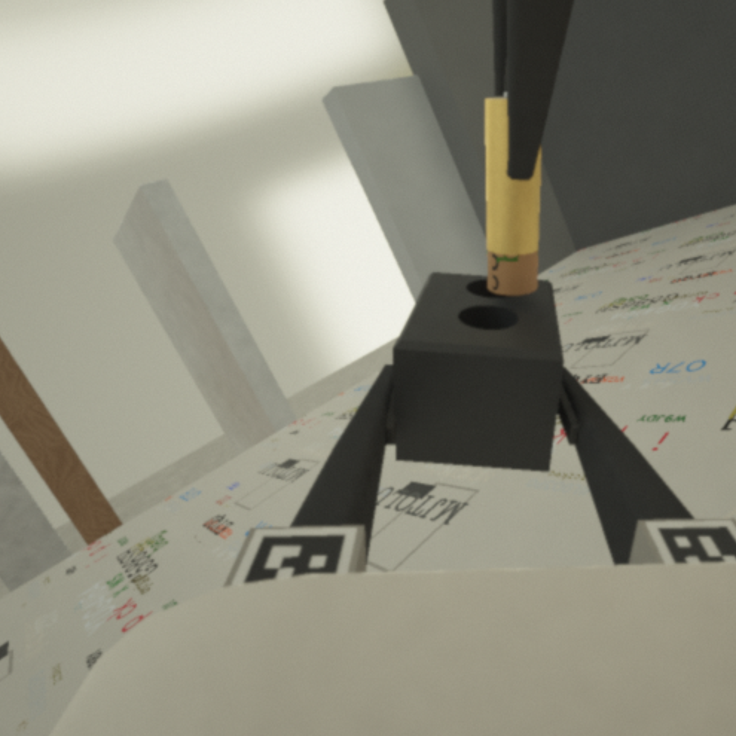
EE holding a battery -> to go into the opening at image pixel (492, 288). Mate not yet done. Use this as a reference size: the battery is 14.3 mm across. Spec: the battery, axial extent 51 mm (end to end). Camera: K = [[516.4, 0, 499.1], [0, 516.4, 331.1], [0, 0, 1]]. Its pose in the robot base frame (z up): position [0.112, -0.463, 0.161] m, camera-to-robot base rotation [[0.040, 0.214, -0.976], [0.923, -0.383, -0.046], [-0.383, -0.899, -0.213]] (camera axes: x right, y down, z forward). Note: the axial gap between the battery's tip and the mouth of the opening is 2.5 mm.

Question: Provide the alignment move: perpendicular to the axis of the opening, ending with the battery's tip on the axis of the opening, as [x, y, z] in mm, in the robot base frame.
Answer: [-5.5, -4.4, 3.6]

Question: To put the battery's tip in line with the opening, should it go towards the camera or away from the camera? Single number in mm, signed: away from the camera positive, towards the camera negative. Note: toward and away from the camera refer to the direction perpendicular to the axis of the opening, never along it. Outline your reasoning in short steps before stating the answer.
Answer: Tip at [512, 288], opening at [492, 288]
Gap along the axis ≈ 2.5 mm
Pushed straight in, it lands at [511, 296]
Its miss has a component of 6.5 px towards the camera
Scale that way ≈ 1.22 px/mm
Offset = 6.5 / 1.22 = 5.3 mm
Answer: +5.3

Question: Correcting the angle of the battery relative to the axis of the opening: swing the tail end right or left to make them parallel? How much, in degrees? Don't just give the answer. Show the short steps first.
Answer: Tip at [512, 288]
20 mm back along its center line: [512, 218]
If it were straight, that would be at [517, 219]
The difference has a component of 4.9 px left
At about 3.67 px/mm, that's 4.9 / 3.67 = 1.3 mm
Its tail end leans asin(1.3 / 20) = 4° that way, so its tip points right
Answer: Right, 4°

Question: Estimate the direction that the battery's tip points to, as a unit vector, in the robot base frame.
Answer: [-0.20, -0.37, -0.91]

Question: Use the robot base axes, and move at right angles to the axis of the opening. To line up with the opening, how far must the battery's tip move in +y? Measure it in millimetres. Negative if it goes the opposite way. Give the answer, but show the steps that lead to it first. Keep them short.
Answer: Move right ≈ -5.8 mm, along [0.05, 0.89, -0.44]
Move away from the camera ≈ 5.3 mm, along [-0.97, 0.15, 0.18]
y: -5.8 × 0.89 + 5.3 × 0.15 = -4.4 mm
Answer: -4.4

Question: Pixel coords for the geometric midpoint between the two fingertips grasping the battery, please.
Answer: [512, 171]

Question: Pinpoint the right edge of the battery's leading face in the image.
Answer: [537, 288]

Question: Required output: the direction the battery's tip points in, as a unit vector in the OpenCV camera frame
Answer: [0.00, 0.92, 0.40]
